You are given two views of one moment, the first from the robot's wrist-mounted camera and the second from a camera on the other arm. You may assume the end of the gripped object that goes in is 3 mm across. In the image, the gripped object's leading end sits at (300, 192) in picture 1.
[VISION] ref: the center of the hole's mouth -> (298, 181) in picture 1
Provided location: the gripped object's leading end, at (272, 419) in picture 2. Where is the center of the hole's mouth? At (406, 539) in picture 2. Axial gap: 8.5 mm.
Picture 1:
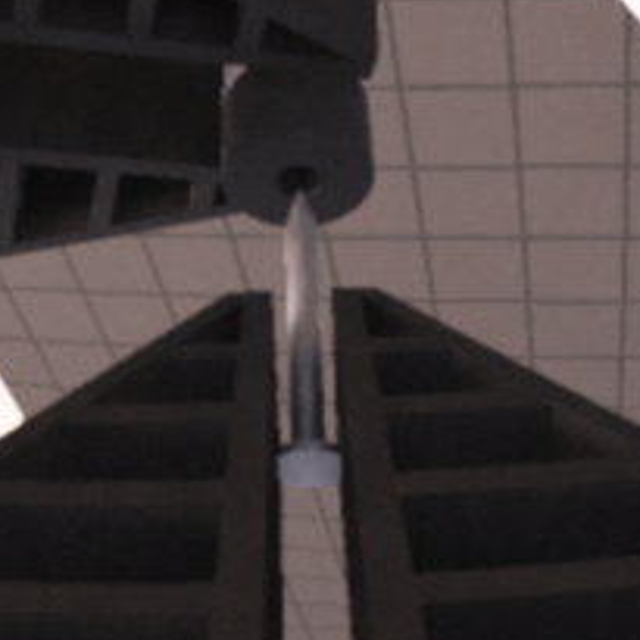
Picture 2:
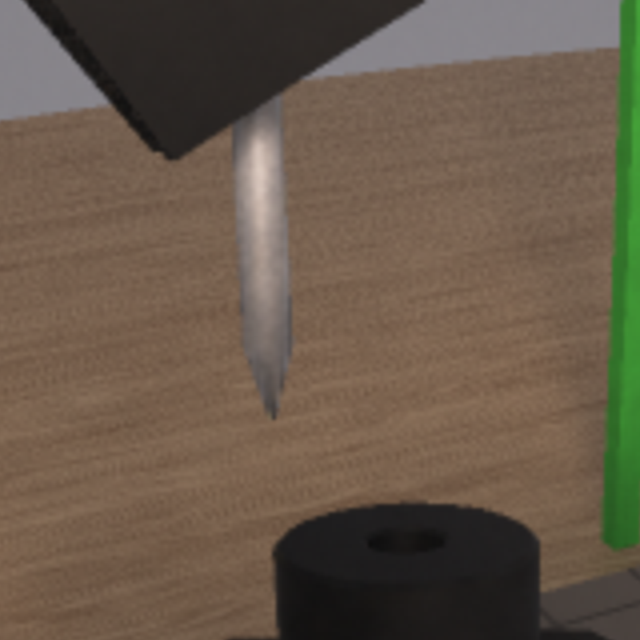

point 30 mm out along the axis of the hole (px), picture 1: (307, 421)
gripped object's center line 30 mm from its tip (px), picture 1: (309, 458)
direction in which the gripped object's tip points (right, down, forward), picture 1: [-0.06, -0.70, 0.71]
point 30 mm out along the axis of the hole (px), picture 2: (394, 53)
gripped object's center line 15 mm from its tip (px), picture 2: (259, 170)
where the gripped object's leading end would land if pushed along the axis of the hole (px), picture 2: (279, 552)
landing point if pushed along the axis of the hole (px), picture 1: (298, 131)

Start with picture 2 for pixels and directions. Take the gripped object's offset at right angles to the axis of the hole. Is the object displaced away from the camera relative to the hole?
No

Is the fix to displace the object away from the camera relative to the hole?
Yes

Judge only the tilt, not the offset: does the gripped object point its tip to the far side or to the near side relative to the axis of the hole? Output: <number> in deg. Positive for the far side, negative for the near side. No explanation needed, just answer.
0
